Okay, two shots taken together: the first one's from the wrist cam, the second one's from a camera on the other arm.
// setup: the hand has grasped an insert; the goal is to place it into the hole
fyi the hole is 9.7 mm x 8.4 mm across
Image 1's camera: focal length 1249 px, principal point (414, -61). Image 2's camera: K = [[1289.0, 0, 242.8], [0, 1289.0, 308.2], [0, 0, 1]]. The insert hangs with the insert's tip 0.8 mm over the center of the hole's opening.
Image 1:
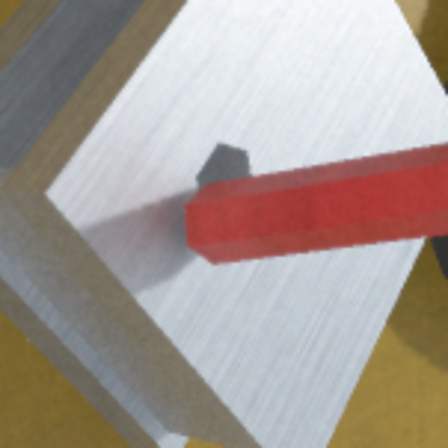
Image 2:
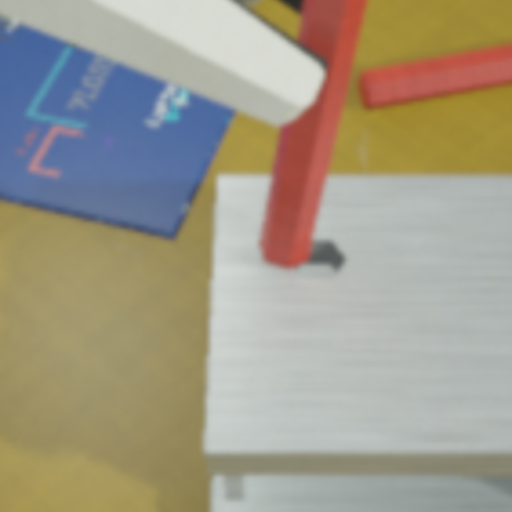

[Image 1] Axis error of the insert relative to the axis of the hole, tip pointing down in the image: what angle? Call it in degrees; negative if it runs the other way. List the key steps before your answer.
Tip at (205, 224)
20 mm back along its center line: (361, 201)
If it were straight, that would be at (360, 242)
The difference has a component of 40.7 px up in the image
At about 10.61 px/mm, that's 40.7 / 10.61 = 3.8 mm
Its rear end leans asin(3.8 / 20) = 11° that way, so its tip points down in the image
Answer: 11

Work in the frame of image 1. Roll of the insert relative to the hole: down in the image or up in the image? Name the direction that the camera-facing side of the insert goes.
Up

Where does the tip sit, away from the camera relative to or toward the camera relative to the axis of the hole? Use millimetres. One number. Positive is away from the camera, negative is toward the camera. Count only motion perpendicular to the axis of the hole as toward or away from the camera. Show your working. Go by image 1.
Image 1: tip at (205, 224), hole at (226, 184)
Image 2: tip at (282, 255), hole at (316, 259)
Let g be the gap along the axis, d the offset away from image 1's camera, and s the offset downward in image 1
s ≈ 4.4 mm
In image 1 it looks -1.6 mm out along the axis: 0.75 g + 0.66 d - 0.01 s = -1.6
In image 2 it looks 0.5 mm out along the axis: 0.65 g - 0.6 d - 0.46 s = 0.5
Solving: g = 0.8 mm, d = -3.3 mm
Answer: -3.3

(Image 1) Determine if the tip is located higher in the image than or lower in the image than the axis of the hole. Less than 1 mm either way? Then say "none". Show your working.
Tip at (205, 224), hole at (226, 184)
Gap along the axis ≈ 0.8 mm
Pushed straight in, it lands at (199, 224)
Its miss has a component of 41.9 px down in the image
Scale that way ≈ 9.59 px/mm
Offset = 41.9 / 9.59 = 4.4 mm
Answer: Lower
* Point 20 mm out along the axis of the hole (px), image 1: (377, 197)
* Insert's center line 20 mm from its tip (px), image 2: (303, 155)
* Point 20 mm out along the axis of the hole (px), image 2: (319, 169)
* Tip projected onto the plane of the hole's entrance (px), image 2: (282, 258)
